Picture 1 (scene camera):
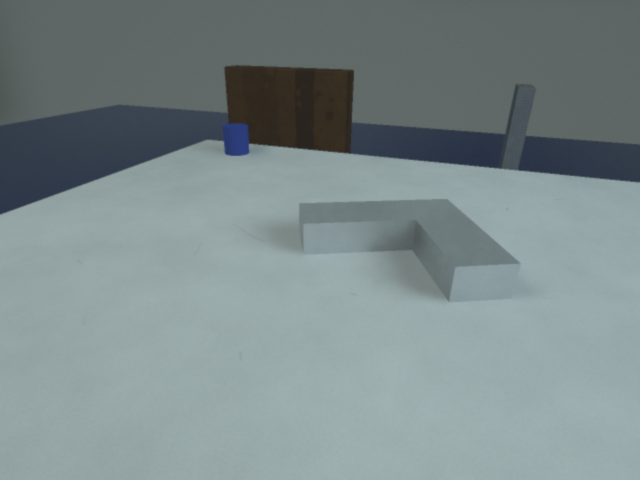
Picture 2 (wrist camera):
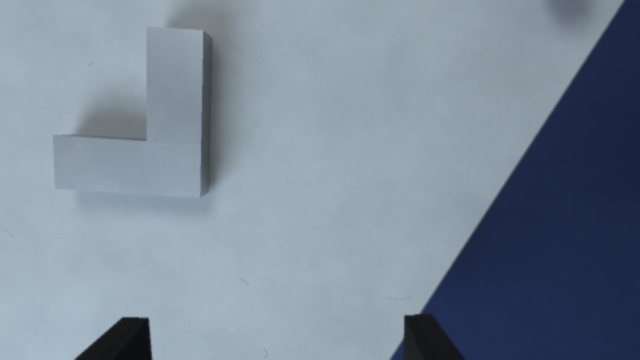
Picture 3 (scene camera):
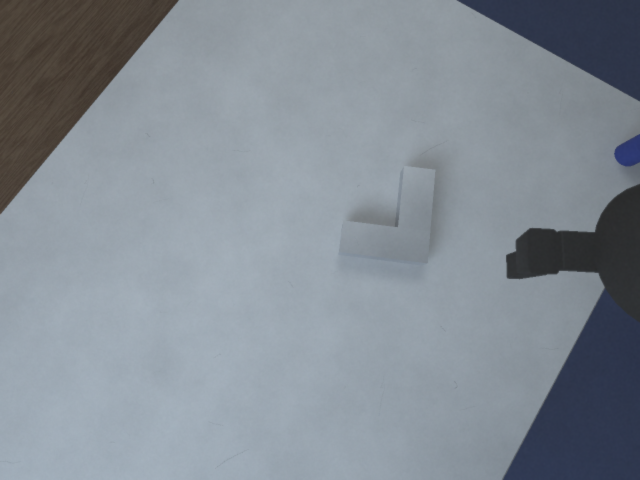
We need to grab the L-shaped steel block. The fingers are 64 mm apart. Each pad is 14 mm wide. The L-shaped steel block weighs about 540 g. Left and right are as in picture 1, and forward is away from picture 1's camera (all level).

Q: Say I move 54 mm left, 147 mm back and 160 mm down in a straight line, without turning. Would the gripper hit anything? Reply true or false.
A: true
